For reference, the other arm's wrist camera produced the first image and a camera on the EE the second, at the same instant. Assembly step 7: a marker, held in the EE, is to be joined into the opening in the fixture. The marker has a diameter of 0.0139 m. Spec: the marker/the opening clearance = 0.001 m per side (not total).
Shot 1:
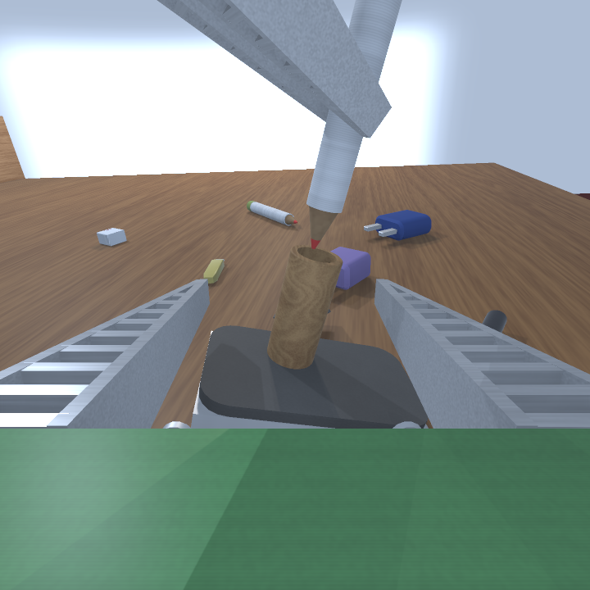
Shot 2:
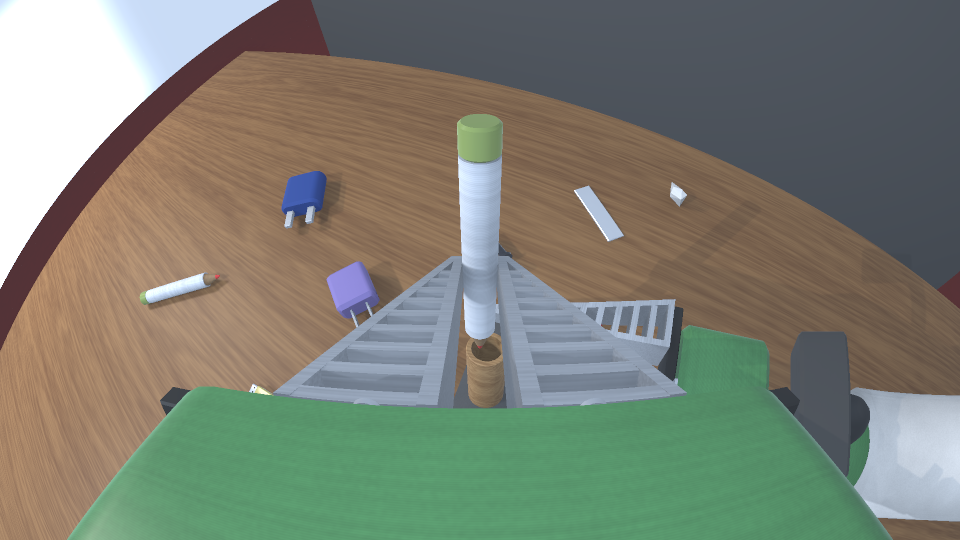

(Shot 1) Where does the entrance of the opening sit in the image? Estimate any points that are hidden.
[317, 254]
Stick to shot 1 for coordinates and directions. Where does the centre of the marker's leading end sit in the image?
[313, 248]
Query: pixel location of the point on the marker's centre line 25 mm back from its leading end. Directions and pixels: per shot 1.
[329, 185]
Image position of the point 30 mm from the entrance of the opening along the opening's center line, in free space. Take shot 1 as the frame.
[338, 176]
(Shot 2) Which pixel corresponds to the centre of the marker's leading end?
[479, 347]
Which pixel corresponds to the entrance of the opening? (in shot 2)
[487, 348]
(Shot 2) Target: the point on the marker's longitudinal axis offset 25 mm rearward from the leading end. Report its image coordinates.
[479, 316]
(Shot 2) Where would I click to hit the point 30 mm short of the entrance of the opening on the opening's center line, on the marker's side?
[487, 309]
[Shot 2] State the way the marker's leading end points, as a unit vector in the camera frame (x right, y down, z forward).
[0.00, 0.72, 0.70]
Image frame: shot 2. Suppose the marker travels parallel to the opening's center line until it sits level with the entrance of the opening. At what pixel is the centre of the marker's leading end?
[479, 348]
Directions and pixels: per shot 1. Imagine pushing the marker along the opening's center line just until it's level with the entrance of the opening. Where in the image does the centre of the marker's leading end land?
[312, 251]
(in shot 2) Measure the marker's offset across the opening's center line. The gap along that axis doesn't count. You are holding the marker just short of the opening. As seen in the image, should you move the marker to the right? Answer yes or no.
Yes
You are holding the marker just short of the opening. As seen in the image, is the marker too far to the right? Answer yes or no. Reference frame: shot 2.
No
